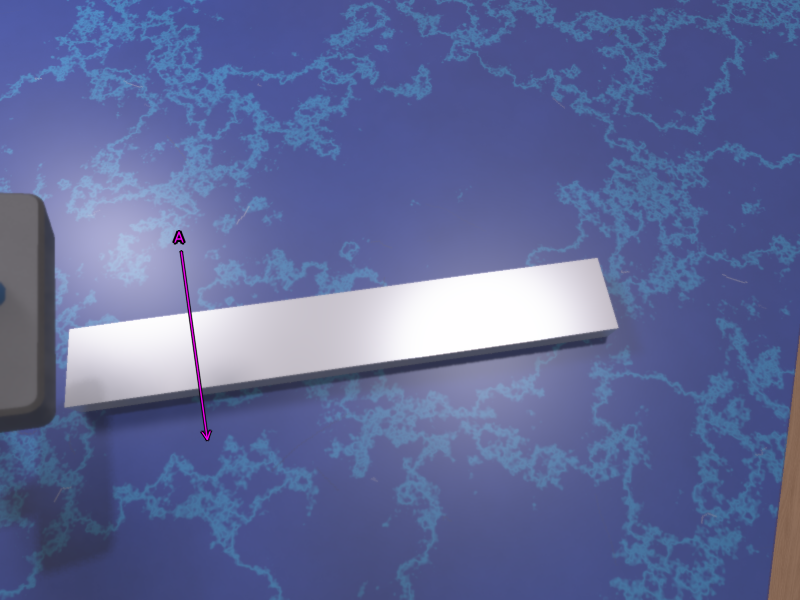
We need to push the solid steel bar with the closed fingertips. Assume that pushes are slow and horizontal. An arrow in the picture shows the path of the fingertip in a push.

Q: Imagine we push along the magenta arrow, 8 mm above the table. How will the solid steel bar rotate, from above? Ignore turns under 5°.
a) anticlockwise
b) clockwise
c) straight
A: a
